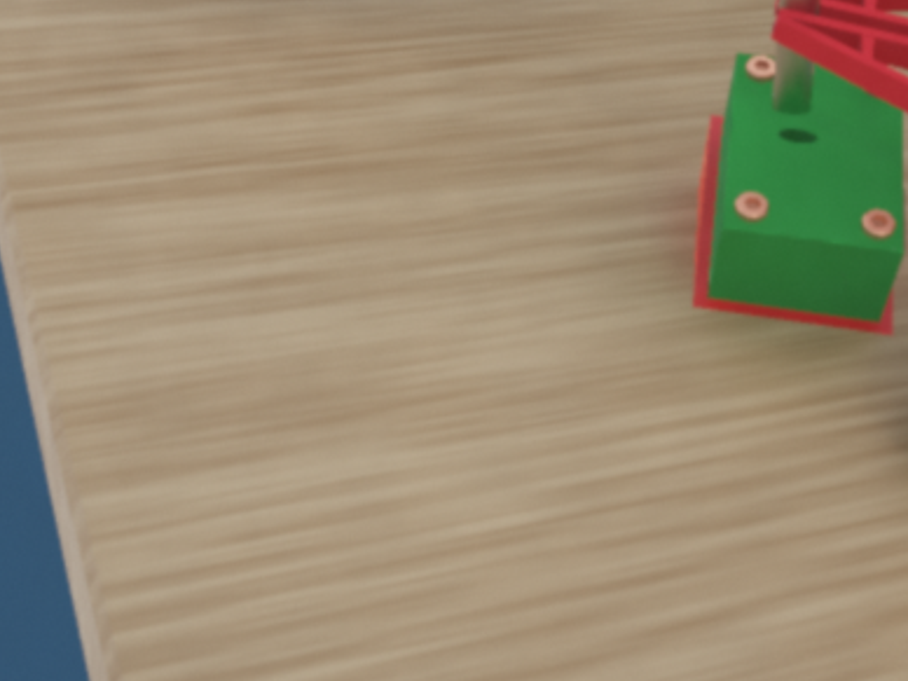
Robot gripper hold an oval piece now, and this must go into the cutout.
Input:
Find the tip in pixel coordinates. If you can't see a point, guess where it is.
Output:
[791, 109]

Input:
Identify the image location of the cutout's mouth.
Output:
[797, 136]

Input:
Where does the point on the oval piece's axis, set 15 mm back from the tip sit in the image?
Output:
[795, 55]

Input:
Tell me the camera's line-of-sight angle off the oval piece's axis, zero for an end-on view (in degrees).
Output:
45.8

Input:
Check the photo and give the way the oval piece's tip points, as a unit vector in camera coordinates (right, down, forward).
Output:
[0.08, 0.68, 0.73]

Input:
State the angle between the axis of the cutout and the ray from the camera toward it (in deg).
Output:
44.3

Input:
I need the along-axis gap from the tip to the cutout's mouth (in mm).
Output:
7.0

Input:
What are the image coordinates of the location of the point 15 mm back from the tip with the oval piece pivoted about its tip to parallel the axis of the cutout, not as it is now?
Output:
[803, 57]

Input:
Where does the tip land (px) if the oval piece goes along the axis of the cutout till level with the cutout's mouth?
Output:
[785, 131]

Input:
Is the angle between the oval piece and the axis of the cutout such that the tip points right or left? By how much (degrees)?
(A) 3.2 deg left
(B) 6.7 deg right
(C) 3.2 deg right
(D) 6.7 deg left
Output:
B

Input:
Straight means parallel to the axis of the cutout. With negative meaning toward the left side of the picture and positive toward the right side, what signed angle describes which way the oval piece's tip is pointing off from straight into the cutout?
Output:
+6.7°

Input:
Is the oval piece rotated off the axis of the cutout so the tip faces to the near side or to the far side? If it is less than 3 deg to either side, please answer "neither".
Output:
neither

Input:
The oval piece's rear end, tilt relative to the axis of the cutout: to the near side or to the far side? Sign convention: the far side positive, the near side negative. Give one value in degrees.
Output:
+0.3

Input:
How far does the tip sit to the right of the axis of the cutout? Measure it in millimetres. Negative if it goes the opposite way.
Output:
-2.7

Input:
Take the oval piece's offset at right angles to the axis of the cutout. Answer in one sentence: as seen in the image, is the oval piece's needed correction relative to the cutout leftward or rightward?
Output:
Its needed correction is rightward.

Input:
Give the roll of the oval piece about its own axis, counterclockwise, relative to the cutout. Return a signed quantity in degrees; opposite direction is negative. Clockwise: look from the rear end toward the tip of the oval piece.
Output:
-2.1

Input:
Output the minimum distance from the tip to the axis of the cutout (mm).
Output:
2.7
